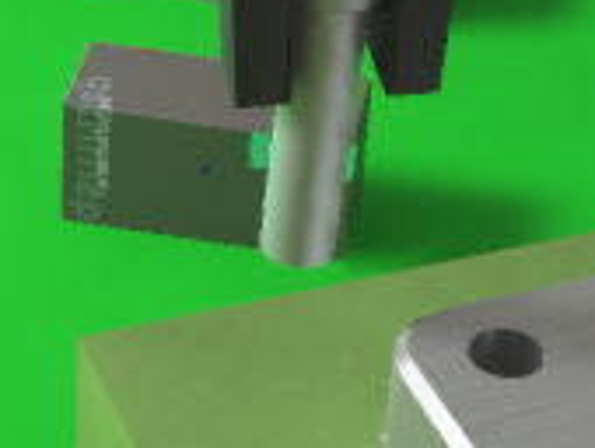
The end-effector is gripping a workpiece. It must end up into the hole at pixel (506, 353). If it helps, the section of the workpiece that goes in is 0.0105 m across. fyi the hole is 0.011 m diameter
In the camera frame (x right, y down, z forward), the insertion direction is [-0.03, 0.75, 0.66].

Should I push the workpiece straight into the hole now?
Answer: No. Tilt the workpiece's back end 2.1° left and 3.1° towards the camera, pivoting on its tip. Shift the workpiece 30.6 mm right and 6.4 mm towards the camera. Then guide it straight in.
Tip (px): [297, 247]
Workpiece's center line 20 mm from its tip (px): [313, 123]
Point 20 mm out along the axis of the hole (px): [525, 236]
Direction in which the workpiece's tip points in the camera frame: [-0.07, 0.78, 0.62]
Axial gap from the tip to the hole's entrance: 9.4 mm
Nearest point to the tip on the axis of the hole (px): [514, 300]
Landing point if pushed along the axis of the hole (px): [292, 300]
